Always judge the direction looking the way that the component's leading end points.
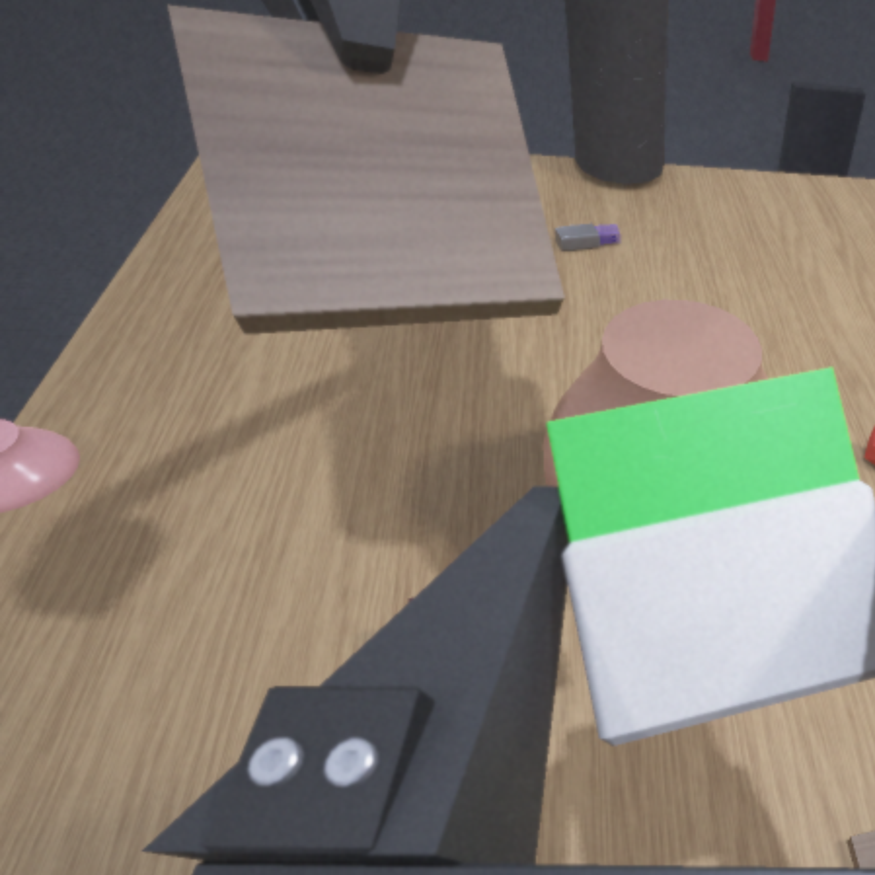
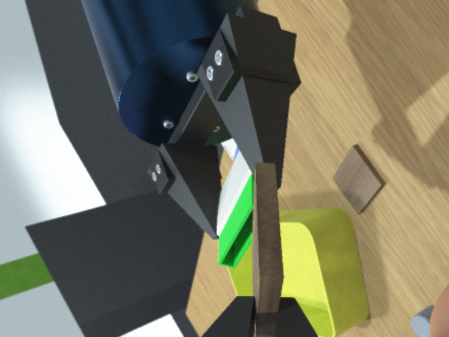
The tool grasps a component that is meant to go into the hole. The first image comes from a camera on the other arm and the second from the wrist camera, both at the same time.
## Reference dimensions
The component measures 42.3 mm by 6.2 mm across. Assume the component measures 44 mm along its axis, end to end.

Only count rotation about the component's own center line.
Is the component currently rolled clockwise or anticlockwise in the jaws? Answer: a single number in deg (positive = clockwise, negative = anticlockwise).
7.2
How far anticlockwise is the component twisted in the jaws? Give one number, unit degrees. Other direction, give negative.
-7.2
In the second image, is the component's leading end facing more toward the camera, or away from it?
away
